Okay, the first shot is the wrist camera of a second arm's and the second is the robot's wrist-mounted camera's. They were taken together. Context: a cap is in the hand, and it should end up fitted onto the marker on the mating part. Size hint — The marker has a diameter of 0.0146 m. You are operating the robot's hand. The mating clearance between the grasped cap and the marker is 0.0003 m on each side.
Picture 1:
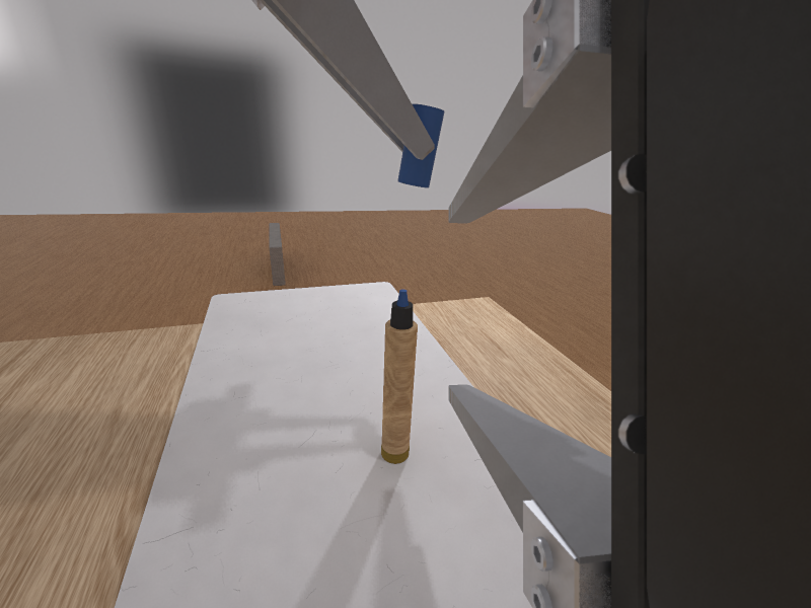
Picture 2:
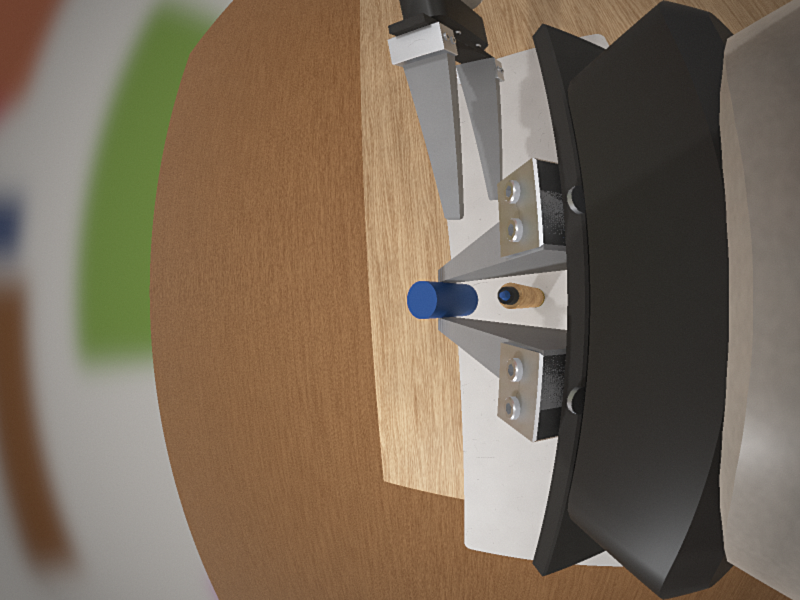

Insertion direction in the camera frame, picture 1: [-0.05, 0.91, 0.41]
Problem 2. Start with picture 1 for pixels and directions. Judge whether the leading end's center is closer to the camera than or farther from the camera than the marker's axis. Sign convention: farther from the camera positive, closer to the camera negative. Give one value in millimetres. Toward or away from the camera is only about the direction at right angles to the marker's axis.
4.6
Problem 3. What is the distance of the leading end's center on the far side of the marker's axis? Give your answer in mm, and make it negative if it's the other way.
4.6
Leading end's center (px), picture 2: (464, 300)
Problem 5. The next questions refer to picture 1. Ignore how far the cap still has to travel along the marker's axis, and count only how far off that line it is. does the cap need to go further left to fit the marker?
yes
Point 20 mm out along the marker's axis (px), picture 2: (493, 294)
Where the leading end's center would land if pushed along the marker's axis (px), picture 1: (407, 288)
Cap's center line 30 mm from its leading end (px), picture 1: (424, 125)
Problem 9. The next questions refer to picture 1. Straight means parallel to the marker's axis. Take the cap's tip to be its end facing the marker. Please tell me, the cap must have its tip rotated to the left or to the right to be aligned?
To the right.
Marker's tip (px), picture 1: (403, 290)
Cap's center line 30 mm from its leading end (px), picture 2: (432, 300)
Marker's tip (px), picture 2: (502, 295)
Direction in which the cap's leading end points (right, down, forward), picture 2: [0.67, 0.00, 0.74]
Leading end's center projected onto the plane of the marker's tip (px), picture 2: (497, 300)
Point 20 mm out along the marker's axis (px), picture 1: (404, 258)
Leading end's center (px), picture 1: (413, 184)
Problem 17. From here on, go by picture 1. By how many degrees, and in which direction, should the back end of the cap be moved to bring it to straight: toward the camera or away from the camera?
2.5°, toward the camera
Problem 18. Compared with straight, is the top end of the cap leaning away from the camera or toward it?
Away
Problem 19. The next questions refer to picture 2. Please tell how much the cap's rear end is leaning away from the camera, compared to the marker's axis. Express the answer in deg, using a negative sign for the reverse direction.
8.3
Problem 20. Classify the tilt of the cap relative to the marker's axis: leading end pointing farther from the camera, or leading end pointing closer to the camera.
Closer
